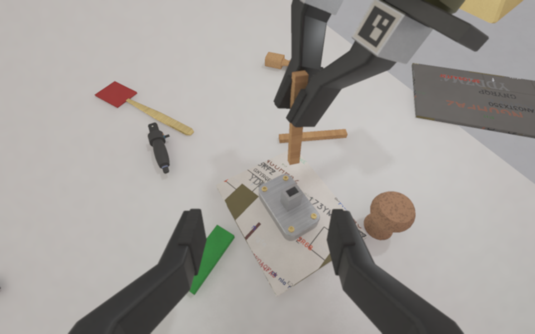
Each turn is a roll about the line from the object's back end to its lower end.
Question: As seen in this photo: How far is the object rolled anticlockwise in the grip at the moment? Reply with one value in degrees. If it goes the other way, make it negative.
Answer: -13.5
